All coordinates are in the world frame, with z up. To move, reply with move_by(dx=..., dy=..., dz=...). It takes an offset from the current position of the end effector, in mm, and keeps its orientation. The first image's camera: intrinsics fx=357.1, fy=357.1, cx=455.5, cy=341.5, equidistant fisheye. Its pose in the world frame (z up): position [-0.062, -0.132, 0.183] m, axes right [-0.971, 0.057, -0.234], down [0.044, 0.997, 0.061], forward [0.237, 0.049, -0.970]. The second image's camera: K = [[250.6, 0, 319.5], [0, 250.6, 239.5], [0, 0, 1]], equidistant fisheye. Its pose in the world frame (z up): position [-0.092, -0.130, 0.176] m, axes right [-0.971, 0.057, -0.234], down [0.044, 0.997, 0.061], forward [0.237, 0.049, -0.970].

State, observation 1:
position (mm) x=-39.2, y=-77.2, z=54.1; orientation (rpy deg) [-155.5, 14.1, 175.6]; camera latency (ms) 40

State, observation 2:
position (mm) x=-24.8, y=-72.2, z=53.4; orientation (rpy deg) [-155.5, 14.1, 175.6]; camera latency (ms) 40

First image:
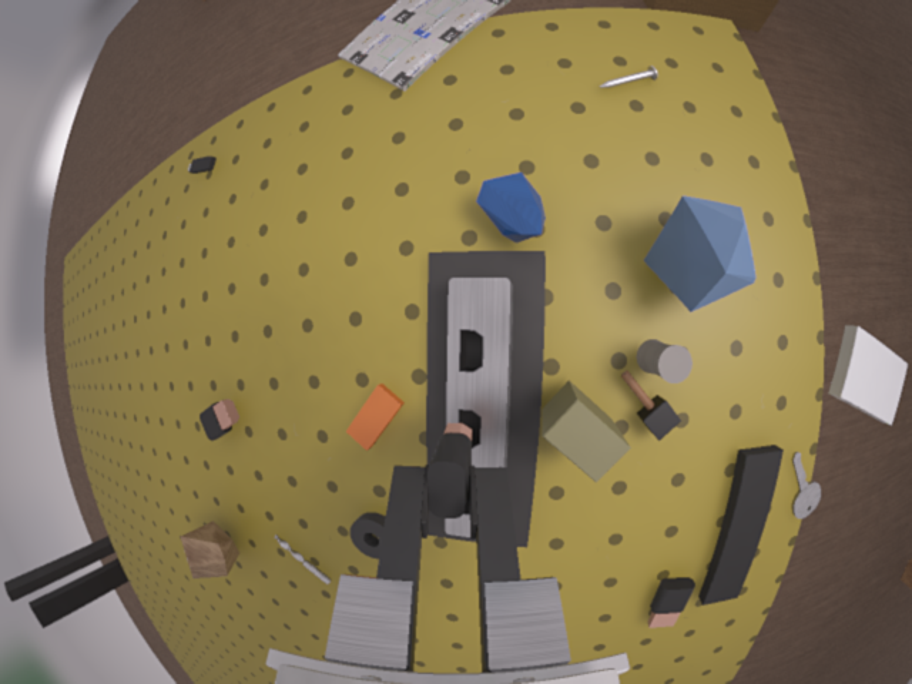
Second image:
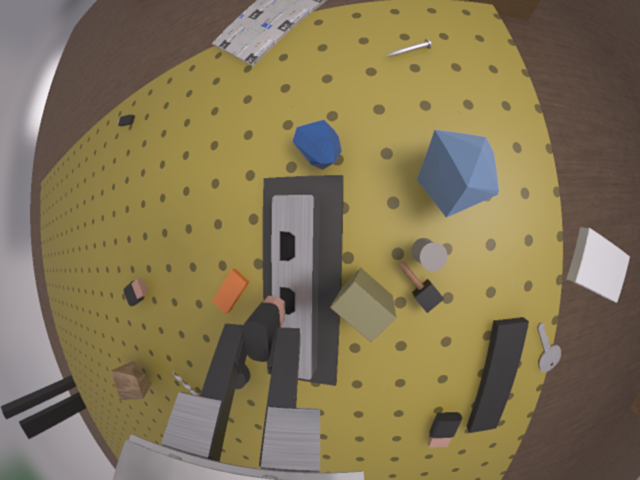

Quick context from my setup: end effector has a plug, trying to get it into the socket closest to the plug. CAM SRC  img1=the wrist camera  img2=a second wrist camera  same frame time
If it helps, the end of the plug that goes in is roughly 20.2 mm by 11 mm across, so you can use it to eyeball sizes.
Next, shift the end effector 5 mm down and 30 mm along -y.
move_by(dx=0.0, dy=-30.0, dz=-5.0)
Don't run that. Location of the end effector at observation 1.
x=-39.2, y=-77.2, z=54.1
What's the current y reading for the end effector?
-72.2 mm
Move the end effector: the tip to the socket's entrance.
move_by(dx=-1.1, dy=-1.0, dz=-17.3)
